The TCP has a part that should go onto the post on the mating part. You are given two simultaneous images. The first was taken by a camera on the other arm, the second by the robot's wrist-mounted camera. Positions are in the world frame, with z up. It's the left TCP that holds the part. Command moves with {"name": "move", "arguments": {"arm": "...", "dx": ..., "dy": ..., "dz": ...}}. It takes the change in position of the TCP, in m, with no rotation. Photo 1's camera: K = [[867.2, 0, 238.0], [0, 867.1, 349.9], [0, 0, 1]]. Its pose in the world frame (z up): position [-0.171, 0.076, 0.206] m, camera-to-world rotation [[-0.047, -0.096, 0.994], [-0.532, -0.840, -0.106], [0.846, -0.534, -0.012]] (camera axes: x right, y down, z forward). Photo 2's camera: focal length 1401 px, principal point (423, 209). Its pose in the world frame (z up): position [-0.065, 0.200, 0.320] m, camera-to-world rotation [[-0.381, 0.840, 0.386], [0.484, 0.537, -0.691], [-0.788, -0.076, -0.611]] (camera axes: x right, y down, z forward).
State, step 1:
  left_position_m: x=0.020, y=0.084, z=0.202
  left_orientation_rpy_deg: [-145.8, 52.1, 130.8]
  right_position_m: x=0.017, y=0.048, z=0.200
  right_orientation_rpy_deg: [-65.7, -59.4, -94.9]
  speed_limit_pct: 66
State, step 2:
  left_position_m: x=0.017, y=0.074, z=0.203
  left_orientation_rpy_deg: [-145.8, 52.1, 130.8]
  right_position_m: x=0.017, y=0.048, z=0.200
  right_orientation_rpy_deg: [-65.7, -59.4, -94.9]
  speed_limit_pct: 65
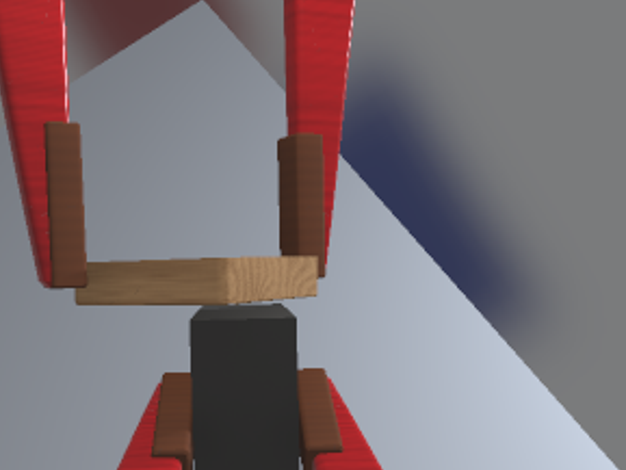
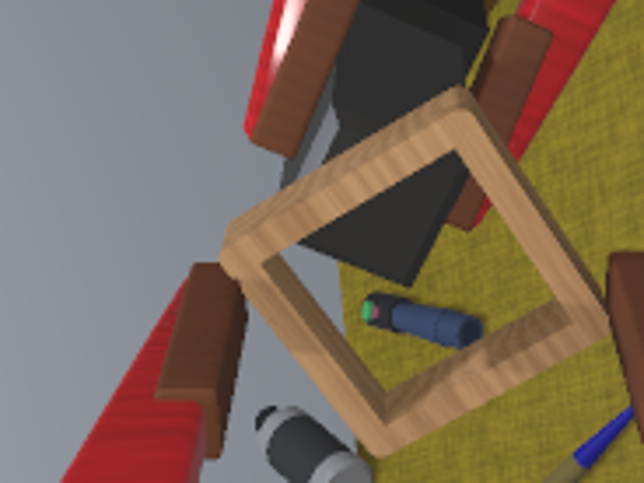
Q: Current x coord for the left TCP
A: 0.017 m

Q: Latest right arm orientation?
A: [-65.7, -59.4, -94.9]

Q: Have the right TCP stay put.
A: {"name": "move", "arguments": {"arm": "right", "dx": 0.000, "dy": 0.000, "dz": 0.000}}
